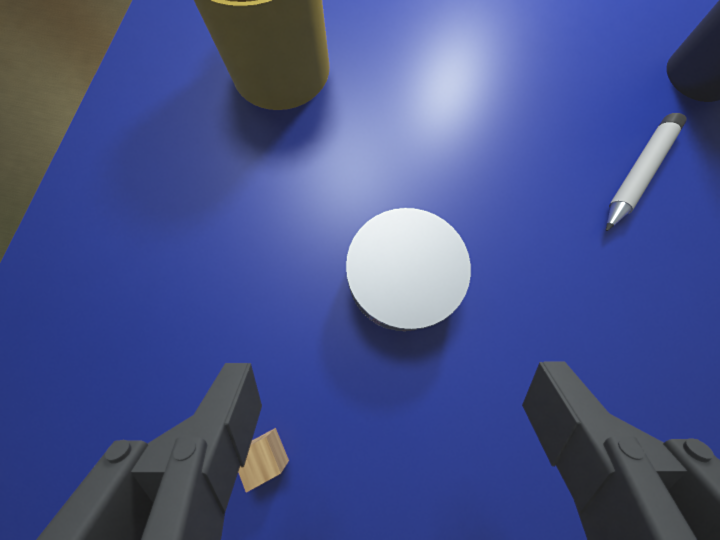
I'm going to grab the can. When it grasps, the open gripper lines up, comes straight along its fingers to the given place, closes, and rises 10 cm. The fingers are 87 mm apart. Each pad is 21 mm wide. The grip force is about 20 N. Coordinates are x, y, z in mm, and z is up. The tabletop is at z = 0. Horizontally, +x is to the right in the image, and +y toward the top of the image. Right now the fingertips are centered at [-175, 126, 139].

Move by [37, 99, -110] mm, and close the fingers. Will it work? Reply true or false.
false

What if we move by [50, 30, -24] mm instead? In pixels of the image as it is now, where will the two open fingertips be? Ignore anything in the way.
[402, 303] and [613, 302]

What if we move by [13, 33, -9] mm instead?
[305, 288] and [541, 287]

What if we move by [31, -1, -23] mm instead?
[355, 382] and [580, 381]

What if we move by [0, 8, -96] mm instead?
[307, 353] and [448, 353]
